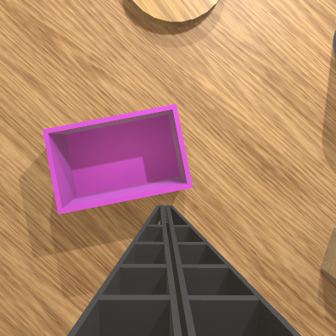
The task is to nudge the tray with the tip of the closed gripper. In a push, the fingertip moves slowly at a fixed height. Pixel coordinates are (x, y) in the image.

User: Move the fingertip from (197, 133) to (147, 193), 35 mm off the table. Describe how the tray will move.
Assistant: It slides, and turns clockwise by about 35° (seen from above).
